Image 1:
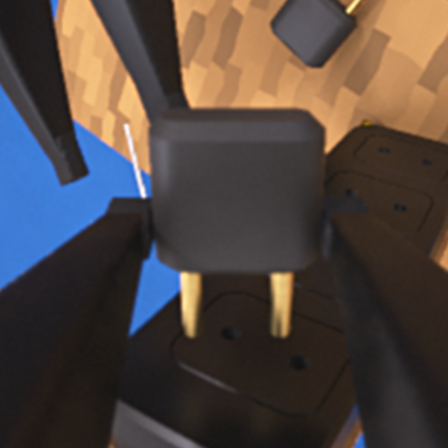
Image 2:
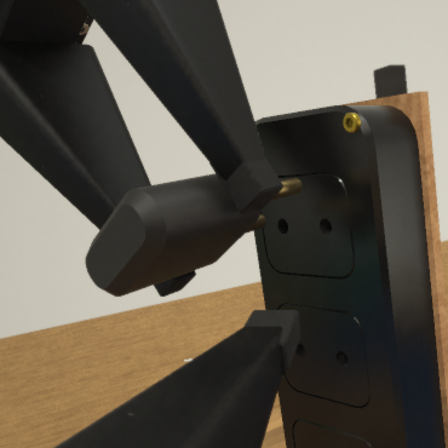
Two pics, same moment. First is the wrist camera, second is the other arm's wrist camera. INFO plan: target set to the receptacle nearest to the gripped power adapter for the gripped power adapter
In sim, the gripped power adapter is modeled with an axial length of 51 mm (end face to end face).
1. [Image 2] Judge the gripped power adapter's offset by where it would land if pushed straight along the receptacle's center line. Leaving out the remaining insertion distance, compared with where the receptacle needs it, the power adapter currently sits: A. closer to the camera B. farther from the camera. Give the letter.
A

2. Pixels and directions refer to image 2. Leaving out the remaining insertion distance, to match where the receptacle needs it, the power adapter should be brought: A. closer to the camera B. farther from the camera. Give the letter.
B
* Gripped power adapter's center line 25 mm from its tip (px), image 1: (237,236)
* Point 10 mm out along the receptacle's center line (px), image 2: (278,232)
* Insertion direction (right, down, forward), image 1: [-0.05, 0.90, 0.43]

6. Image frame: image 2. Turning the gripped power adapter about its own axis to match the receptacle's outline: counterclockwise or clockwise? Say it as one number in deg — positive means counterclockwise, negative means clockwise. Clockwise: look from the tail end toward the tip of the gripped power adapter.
-31

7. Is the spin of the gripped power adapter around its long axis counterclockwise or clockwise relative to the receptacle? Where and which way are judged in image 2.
Counterclockwise
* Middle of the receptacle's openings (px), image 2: (303,226)
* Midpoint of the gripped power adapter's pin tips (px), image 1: (237,332)
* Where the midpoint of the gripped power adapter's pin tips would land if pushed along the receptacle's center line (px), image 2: (306,198)
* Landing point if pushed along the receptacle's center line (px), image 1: (234,364)

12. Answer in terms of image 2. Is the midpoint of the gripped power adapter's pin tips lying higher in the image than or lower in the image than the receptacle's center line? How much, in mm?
8.1 mm higher

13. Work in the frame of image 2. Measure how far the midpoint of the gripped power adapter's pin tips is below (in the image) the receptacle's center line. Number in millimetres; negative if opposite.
-8.1
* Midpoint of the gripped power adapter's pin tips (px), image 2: (278,203)
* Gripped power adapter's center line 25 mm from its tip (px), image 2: (209,222)
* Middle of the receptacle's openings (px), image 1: (263,348)

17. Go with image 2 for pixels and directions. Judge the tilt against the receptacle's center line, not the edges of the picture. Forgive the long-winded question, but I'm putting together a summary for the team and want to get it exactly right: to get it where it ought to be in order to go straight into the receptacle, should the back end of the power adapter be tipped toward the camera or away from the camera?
Away

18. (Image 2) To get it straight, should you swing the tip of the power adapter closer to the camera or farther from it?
closer
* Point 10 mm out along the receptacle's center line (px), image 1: (267,318)

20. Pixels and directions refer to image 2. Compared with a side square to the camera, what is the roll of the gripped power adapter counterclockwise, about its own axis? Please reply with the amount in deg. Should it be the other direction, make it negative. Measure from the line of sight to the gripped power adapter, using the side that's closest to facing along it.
21
